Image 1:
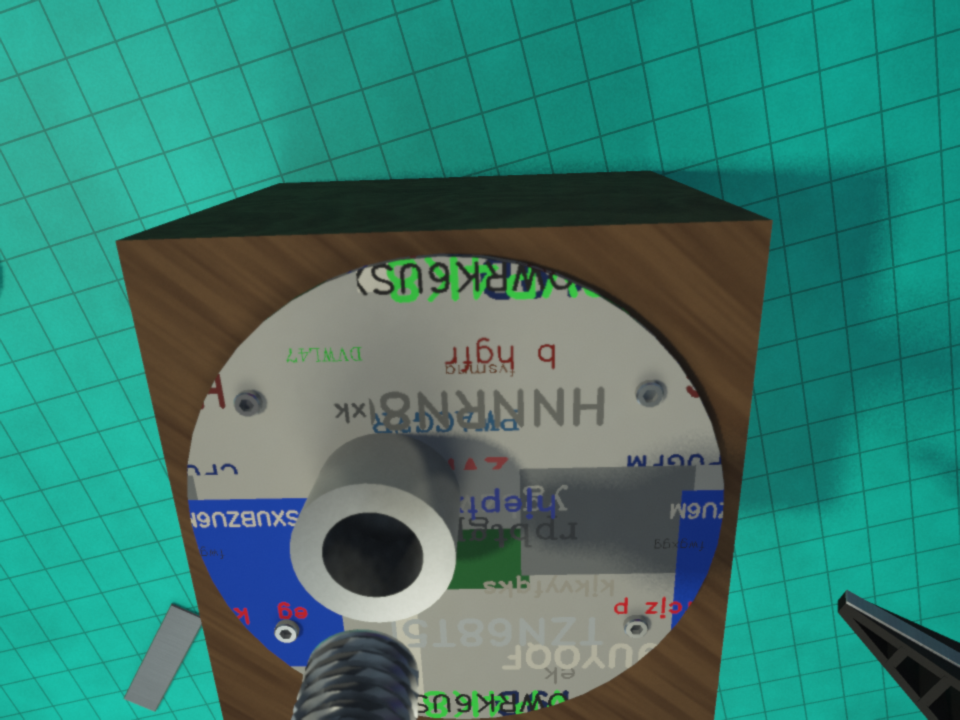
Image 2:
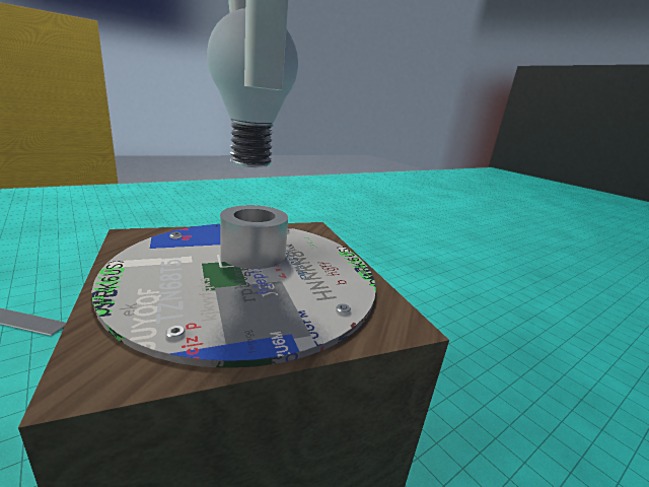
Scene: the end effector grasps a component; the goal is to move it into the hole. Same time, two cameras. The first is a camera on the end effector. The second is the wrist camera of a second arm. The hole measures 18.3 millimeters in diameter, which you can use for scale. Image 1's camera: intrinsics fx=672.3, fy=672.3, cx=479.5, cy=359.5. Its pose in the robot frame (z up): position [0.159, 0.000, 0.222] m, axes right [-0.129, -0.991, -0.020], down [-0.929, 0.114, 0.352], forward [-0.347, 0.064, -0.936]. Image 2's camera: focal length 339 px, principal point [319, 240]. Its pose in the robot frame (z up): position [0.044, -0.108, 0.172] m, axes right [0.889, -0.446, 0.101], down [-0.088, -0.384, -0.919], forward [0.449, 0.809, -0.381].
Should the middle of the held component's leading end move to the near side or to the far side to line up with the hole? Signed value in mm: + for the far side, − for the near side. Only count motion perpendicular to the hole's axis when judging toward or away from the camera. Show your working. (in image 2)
Image 2: leading end at [251, 162], hole at [254, 215]
Image 1: leading end at [363, 670], hole at [372, 556]
Let g be the gap along the axis, d the offset away from image 2's camera, and s the offset to the right in image 2
s ≈ -2.2 mm
In image 2 it looks 21.3 mm out along the axis: 0.95 g + 0.32 d = 21.3
In image 1 it looks 3.0 mm across the axis (right is positive): -0.99 d - 0.11 s = 3.0
Solving: g = 23.4 mm, d = -2.8 mm
Final answer: 2.8
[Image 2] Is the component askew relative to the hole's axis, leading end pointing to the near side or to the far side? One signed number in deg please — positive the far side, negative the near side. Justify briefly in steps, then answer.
If it were straight, the component would be seen about 80° from end-on
It's seen about 76° from end-on
Its back end leans 80 - 76 = 4° to the near side, so its leading end points to the far side
Final answer: 4
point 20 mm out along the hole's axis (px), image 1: [350, 638]
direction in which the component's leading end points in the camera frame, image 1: [-0.03, -0.36, 0.93]
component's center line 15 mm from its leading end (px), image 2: [252, 124]
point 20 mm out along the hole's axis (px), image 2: [256, 170]
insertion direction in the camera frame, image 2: [-0.10, 0.92, 0.38]
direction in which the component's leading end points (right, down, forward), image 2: [-0.11, 0.90, 0.43]
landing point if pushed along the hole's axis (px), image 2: [249, 217]
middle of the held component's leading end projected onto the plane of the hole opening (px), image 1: [386, 568]
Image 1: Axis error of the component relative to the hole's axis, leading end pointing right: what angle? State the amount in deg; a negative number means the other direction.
-3
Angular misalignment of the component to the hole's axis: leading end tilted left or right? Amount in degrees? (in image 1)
3° left
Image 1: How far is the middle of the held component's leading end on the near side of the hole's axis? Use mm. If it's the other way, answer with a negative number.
-1.9
